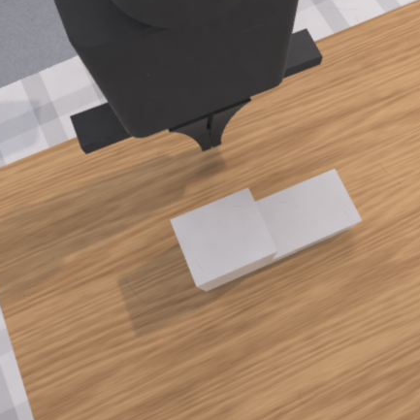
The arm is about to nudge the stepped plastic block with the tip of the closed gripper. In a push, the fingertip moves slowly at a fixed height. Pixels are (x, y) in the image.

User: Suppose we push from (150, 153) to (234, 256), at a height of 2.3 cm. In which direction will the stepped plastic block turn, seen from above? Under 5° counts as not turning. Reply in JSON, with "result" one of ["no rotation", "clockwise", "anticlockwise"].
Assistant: {"result": "anticlockwise"}
